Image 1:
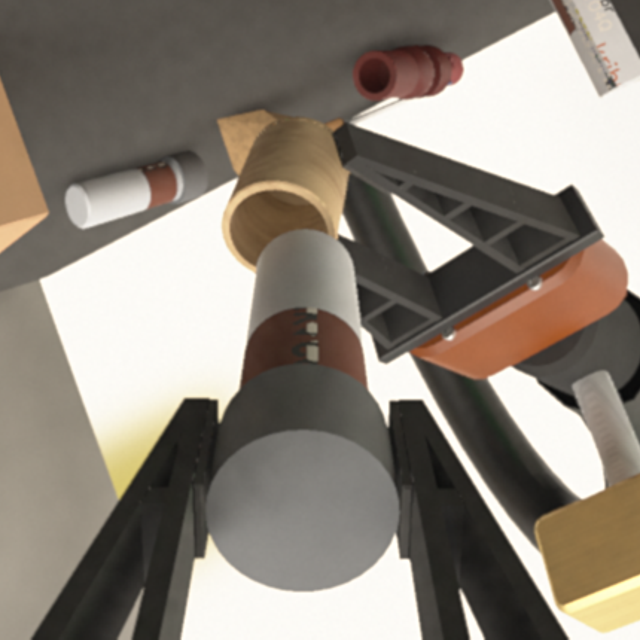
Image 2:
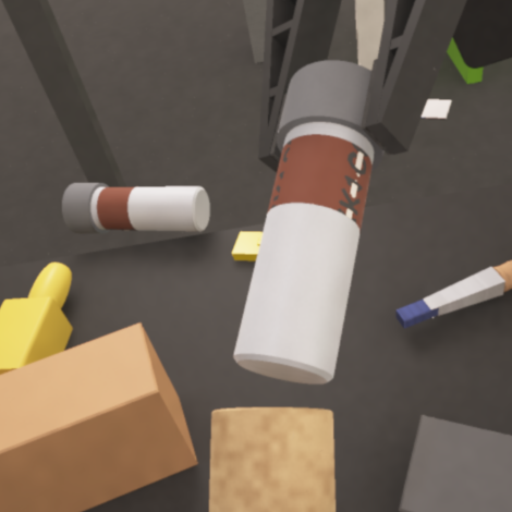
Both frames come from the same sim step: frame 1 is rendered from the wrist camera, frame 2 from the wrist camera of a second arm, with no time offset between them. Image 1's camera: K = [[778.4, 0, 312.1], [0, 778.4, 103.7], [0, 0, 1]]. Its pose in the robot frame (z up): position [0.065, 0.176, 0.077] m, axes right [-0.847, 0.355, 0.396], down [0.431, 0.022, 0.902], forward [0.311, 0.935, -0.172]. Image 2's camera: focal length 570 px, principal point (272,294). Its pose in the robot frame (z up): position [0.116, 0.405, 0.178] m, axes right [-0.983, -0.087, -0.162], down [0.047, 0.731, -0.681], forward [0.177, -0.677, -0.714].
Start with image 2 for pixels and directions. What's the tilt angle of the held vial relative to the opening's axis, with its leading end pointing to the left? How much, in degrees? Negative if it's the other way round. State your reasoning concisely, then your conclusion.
Leading end at (282,372)
50 mm back along its center line: (325,167)
If it were straight, that would be at (281,158)
The difference has a component of 44.5 px to the right
At about 4.25 px/mm, that's 44.5 / 4.25 = 10.5 mm
Its tail end leans asin(10.5 / 50) = 12° that way, so its leading end points to the left
Answer: +12

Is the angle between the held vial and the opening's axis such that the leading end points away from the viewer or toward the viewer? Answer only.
Toward

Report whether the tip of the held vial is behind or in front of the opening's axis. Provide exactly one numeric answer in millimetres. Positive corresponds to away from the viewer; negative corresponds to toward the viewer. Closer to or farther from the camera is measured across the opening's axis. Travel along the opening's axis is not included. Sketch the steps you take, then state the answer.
Image 2: leading end at (282,372), opening at (272,411)
Image 1: leading end at (304,272), opening at (278,233)
Let g be the gap along the axis, d the offset away from image 2's camera, and s the offset to the right in image 2
s ≈ 2.1 mm
In image 2 it looks 8.1 mm out along the axis: 1.0 g - 0.06 d = 8.1
In image 1 it looks 8.1 mm across the axis (right is positive): -0.83 d + 0.55 s = 8.1
Solving: g = 7.6 mm, d = -8.4 mm
Answer: -8.4
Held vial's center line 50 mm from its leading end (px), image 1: (303,418)
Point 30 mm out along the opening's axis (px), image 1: (252,320)
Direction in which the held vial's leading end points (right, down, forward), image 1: [-0.01, -0.25, 0.97]
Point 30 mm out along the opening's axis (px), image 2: (272,281)
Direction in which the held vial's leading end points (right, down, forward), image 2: [-0.21, 0.93, -0.29]
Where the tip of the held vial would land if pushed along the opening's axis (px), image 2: (282,408)
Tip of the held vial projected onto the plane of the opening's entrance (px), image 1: (309,252)
